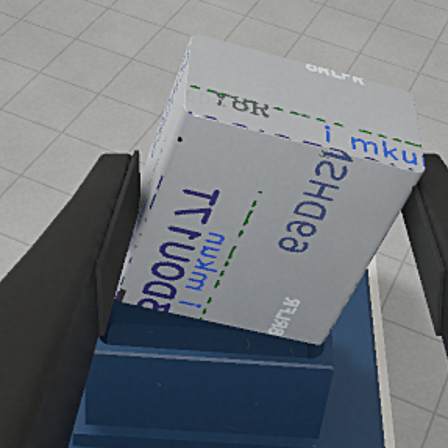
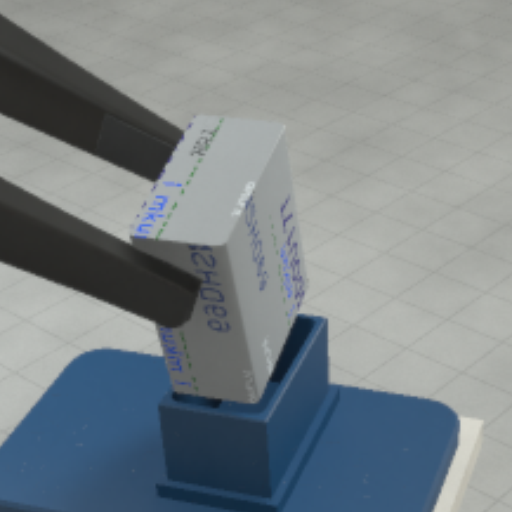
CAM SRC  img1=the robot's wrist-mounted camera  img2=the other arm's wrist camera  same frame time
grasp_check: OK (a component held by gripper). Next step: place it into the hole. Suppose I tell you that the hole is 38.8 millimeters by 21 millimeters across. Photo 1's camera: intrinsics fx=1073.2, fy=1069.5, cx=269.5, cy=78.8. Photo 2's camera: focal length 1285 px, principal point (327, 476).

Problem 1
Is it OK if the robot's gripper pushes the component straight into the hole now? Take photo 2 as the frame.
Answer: Not yet. Swing the component's top 6° to the right and 12° further from the camera, pivoting on its bottom. Move the component 1 mm further from the camera. Then guide it straight in.
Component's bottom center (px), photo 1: (222, 279)
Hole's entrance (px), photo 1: (213, 304)
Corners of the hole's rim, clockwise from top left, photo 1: (111, 252), (319, 267), (324, 359), (96, 344)
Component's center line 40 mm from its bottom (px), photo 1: (300, 113)
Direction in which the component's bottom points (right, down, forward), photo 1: [-0.32, 0.74, 0.59]
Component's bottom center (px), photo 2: (242, 335)
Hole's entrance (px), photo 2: (246, 358)
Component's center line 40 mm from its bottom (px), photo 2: (211, 187)
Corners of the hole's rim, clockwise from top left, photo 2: (232, 306), (318, 319), (261, 416), (167, 400)
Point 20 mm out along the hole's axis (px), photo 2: (240, 278)
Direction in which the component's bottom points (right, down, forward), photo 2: [0.10, 0.63, 0.77]
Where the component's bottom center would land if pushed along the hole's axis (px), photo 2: (244, 360)
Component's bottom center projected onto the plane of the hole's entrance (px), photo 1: (220, 304)
